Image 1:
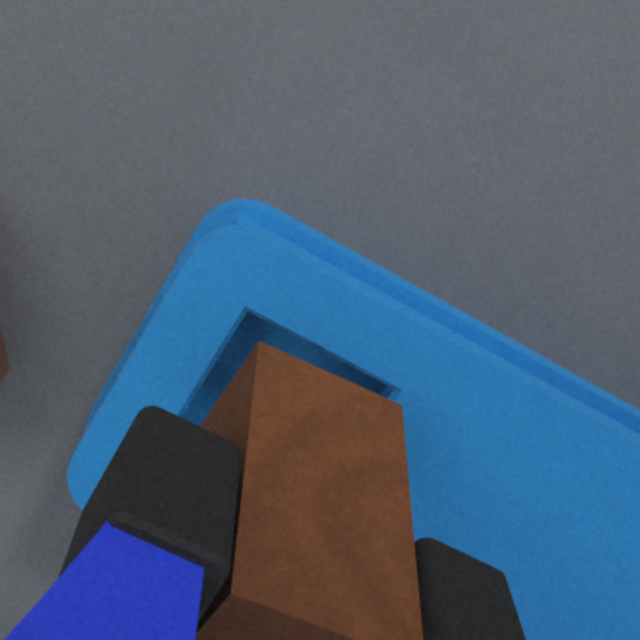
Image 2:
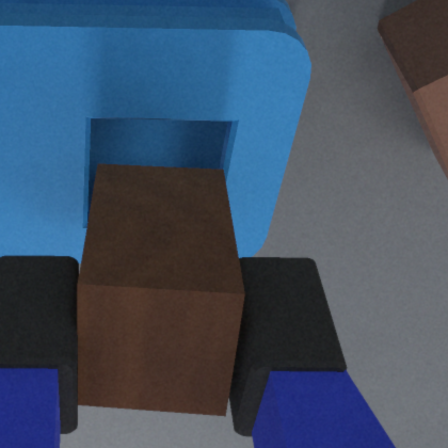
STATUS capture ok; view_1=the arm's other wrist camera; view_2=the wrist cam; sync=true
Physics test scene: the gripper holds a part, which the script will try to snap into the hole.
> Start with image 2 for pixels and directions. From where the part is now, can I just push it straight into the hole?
No. Tilt the part's back end 3 degrees to the right and 13 degrees further from the camera, pivoting on its tip. Shift the part 3.3 mm nearer to the camera. Then push it straight in.
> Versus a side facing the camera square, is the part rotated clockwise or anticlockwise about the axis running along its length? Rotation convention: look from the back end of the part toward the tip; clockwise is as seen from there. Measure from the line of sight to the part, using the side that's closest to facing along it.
clockwise
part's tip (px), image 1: [292, 424]
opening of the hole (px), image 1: [279, 418]
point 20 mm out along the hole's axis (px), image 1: [276, 520]
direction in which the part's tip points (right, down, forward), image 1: [0.05, -0.54, 0.84]
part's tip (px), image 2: [156, 220]
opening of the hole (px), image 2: [155, 177]
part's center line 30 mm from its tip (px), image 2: [155, 346]
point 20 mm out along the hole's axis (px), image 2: [164, 271]
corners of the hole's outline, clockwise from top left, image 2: [90, 121], [233, 124], [212, 227], [87, 225]
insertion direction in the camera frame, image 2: [0.02, -0.70, 0.71]
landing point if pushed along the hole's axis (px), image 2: [153, 194]
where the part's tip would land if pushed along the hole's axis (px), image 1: [292, 397]
